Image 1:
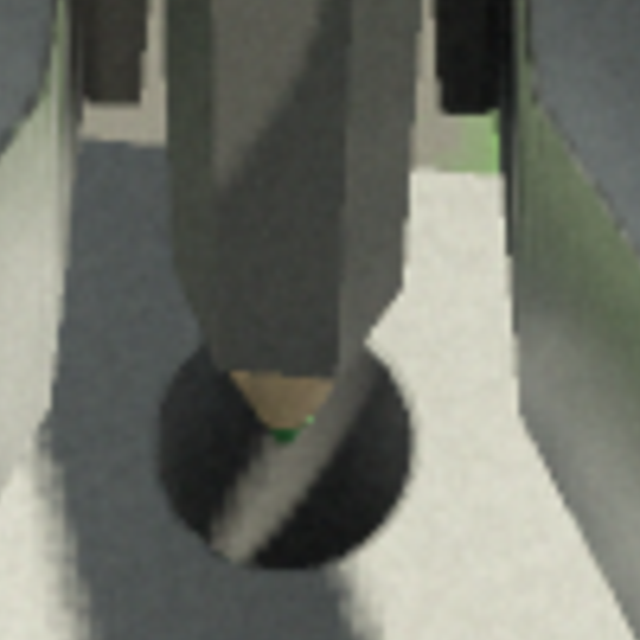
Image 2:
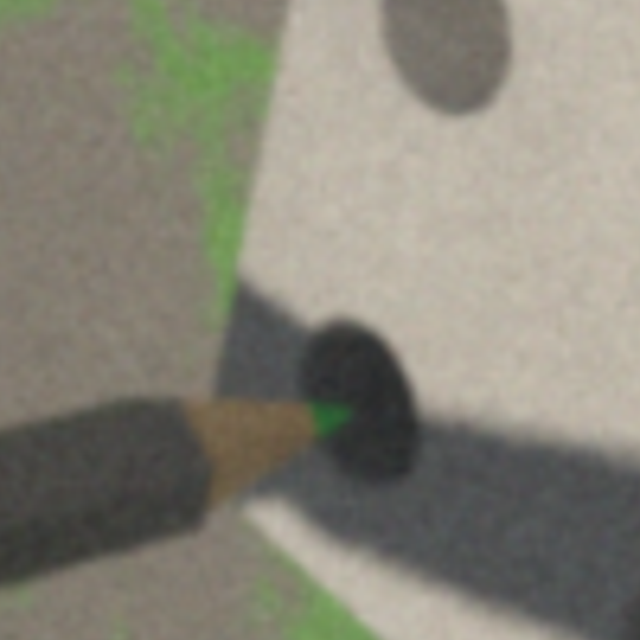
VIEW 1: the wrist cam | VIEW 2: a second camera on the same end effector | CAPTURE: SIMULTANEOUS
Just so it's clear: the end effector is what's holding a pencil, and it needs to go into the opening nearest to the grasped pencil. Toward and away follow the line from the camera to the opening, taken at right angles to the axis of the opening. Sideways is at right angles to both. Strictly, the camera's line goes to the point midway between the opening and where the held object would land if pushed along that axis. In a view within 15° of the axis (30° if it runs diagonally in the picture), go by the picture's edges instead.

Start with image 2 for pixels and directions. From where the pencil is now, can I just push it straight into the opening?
Yes. It's lined up and straight, so guide it straight in.
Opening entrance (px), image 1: (283, 435)
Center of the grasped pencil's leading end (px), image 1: (284, 434)
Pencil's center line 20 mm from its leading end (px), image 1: (288, 225)
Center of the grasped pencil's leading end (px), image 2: (343, 413)
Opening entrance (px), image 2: (355, 403)
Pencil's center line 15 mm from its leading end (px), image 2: (173, 459)
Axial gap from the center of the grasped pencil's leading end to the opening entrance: 1.8 mm
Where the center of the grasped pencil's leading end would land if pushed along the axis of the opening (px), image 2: (362, 407)
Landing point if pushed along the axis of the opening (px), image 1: (284, 451)

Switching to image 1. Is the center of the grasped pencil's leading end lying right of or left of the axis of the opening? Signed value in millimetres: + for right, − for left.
0.0
